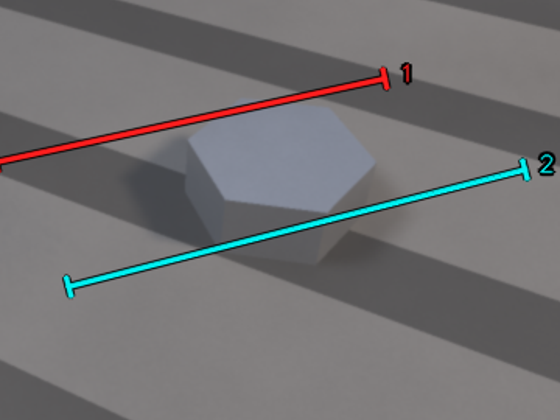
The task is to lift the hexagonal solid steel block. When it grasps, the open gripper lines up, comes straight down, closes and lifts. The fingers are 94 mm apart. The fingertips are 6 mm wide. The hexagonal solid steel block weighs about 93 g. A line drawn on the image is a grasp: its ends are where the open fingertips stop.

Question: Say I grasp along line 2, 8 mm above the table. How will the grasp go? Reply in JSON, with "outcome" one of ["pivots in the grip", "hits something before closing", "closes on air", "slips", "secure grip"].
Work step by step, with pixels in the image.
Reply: Open fingertips: (68, 286) and (524, 169)
Way in: clear.
The fingers overlap it by 5 mm from their tips.
They meet a corner or a slope.
That's too steep for friction to hold.
Answer: {"outcome": "slips"}
